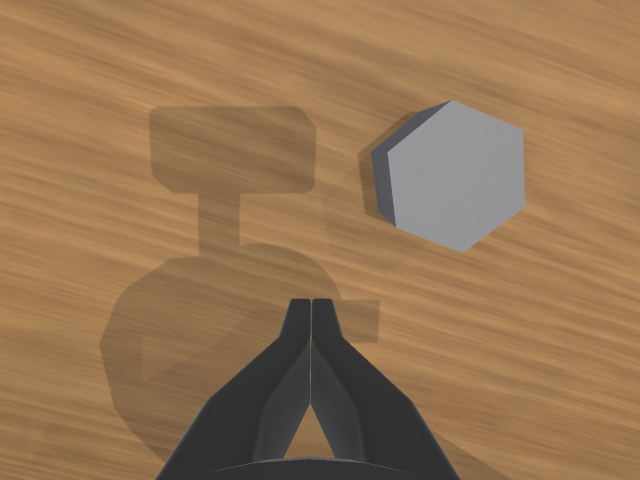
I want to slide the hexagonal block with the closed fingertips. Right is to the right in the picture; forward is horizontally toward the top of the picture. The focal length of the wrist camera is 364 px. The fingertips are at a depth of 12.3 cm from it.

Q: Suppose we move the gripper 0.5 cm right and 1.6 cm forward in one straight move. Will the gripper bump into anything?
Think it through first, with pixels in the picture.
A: Path of the gripper's tip: [311, 330] to [326, 284]
Height above the table: 2.7 cm to 2.7 cm
Nothing is in the way.
Answer: No

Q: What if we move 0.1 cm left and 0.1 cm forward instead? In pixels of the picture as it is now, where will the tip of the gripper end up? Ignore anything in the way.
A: [308, 327]

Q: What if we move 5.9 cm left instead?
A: [136, 331]

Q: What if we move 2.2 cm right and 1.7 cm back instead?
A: [375, 375]
